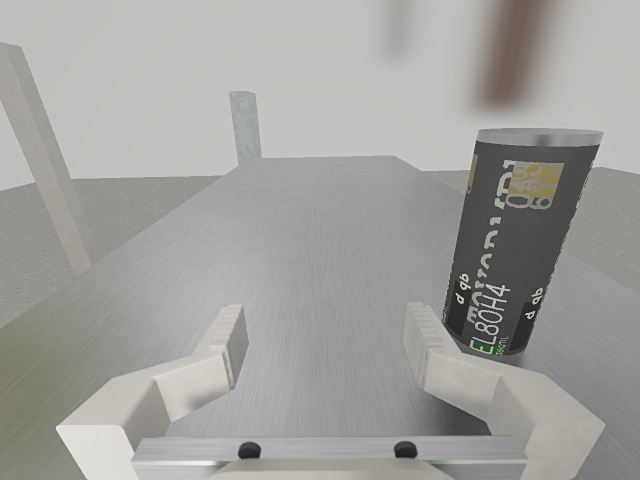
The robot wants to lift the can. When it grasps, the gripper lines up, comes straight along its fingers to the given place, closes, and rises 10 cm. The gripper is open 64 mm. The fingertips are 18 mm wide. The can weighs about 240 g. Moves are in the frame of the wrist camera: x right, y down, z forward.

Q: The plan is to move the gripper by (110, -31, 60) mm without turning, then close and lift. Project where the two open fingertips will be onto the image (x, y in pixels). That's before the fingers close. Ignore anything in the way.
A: (449, 245) and (554, 244)

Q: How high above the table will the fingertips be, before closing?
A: 68 mm

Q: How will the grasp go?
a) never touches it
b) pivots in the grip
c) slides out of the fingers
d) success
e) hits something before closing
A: d
